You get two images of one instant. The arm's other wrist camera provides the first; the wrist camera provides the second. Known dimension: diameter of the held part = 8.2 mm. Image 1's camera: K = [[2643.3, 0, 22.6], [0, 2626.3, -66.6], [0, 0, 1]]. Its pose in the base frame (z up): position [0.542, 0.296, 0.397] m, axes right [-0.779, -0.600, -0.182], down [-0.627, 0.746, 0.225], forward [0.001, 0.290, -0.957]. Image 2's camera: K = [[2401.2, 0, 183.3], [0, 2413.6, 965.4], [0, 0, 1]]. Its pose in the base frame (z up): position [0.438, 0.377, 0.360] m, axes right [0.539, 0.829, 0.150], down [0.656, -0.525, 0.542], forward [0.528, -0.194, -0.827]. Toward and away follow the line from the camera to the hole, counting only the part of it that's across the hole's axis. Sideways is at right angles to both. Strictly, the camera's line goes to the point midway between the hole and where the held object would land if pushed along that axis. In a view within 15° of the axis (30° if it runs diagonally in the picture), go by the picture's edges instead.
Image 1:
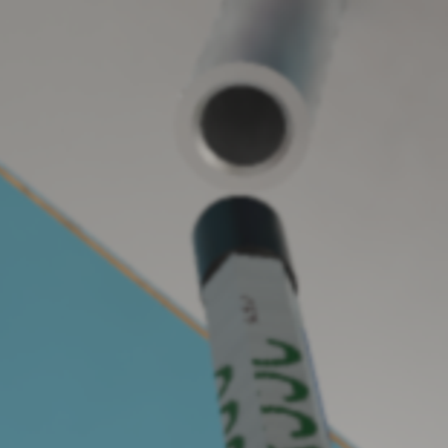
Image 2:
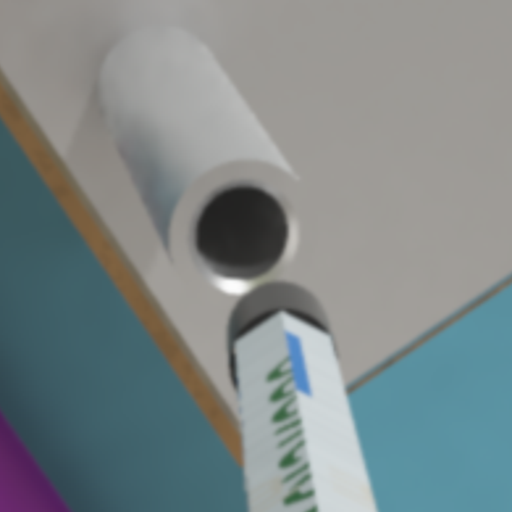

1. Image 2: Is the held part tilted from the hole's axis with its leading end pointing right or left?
Right
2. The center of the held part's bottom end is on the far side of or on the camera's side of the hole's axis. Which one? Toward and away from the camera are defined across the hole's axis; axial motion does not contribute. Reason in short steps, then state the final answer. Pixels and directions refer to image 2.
Image 2: leading end at (277, 331), hole at (243, 236)
Image 1: leading end at (237, 233), hole at (242, 128)
Let g be the gap along the axis, d the offset away from image 2's camera, and s the offset to the right in image 2
s ≈ -1.4 mm
In image 2 it looks 7.6 mm out along the axis: 0.33 g + 0.94 d + 0.01 s = 7.6
In image 1 it looks 9.0 mm out along the axis: 0.31 g - 0.38 d + 0.87 s = 9.0
Solving: g = 30.0 mm, d = -2.4 mm
So: Camera's side
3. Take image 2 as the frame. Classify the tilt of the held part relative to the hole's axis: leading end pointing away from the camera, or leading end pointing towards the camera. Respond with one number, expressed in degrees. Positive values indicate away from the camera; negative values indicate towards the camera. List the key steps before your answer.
Leading end at (277, 331)
30 mm back along its center line: (293, 420)
If it were straight, that would be at (356, 472)
The difference has a component of 73.4 px towards the camera
At about 13.4 px/mm, that's 73.4 / 13.4 = 5.5 mm
Its tail end leans asin(5.5 / 30) = 11° that way, so its leading end points away from the camera
So: 11
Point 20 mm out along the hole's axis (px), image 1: (219, 191)
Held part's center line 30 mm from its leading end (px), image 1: (267, 388)
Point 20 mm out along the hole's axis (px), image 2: (284, 306)
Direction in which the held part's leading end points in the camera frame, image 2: [0.00, -0.44, 0.90]
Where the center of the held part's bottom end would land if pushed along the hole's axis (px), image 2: (217, 223)
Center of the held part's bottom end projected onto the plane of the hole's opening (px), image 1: (269, 133)
